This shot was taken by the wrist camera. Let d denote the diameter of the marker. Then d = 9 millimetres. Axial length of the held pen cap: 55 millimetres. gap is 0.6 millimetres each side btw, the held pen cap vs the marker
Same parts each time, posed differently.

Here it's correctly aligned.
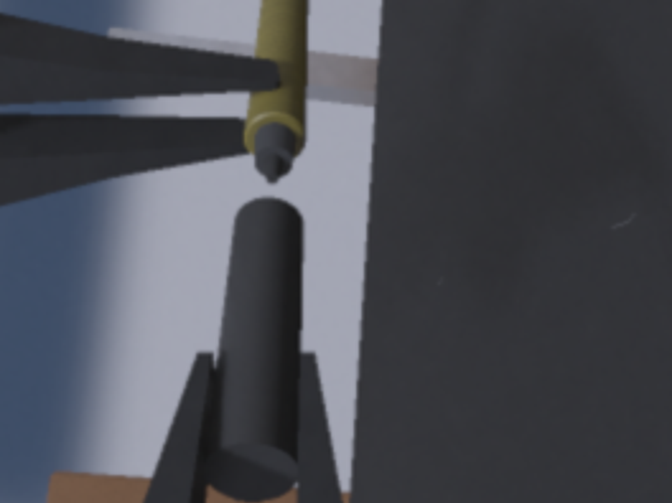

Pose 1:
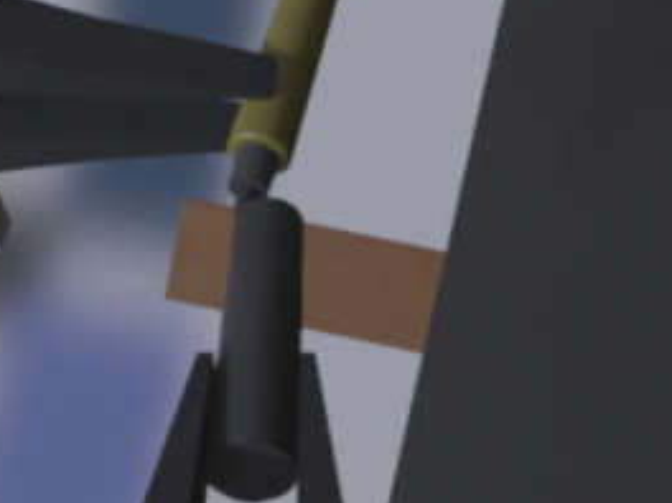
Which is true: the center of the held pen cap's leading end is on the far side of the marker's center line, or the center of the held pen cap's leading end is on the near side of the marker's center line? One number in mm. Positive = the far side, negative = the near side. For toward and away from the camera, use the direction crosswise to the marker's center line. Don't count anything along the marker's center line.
-3.3

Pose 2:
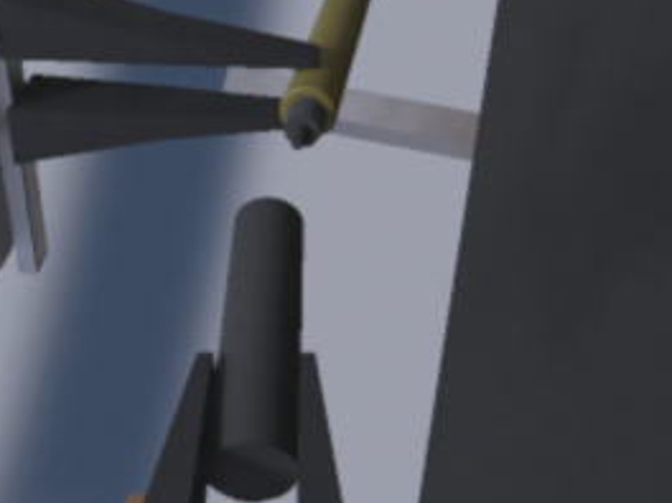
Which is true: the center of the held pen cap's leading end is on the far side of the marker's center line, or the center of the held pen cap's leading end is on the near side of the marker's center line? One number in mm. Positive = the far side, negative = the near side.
-0.1
